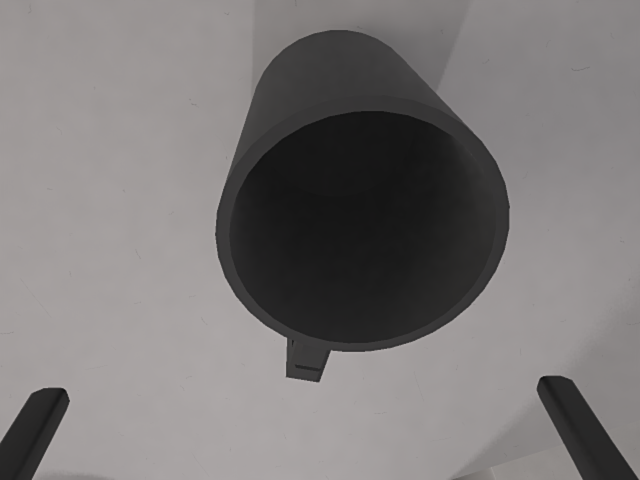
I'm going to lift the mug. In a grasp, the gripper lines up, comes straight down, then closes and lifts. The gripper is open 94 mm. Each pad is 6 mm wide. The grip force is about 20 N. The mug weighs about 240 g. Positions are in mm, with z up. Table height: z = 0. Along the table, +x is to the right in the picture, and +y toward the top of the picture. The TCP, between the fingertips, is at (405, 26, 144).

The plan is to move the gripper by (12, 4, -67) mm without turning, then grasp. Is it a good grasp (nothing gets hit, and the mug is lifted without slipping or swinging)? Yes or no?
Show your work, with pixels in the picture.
Open fingertips: (191, 220) and (490, 216)
Their height above the table: 77 mm
Way in: clear.
The fingers overlap it by 27 mm from their tips.
Width at the pads: 74 mm
Once gripped, the pads press on it about 10° from head-on.
Weight: about 240 g
Center of mass: (340, 175), 2 mm horizontally from the middle of where it's gripped
The pads can hold that.
Answer: Yes
